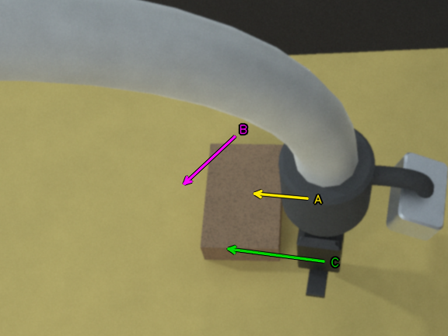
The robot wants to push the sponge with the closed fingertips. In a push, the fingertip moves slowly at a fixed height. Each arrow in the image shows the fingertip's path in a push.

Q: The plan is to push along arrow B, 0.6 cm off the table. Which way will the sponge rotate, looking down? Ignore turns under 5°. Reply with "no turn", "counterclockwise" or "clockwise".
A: counterclockwise
